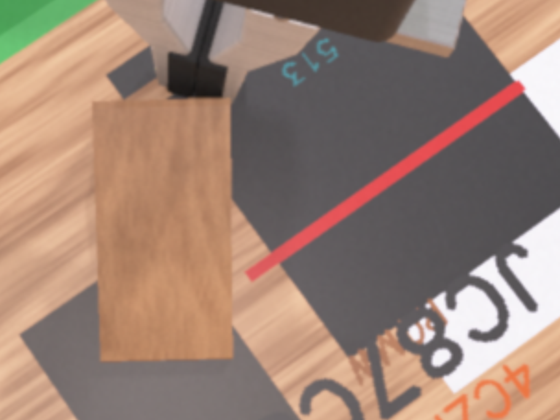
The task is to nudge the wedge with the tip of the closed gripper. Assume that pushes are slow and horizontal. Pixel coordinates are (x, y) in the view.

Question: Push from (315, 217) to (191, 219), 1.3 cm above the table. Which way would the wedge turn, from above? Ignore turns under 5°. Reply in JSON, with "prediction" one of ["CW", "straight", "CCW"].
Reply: {"prediction": "CW"}
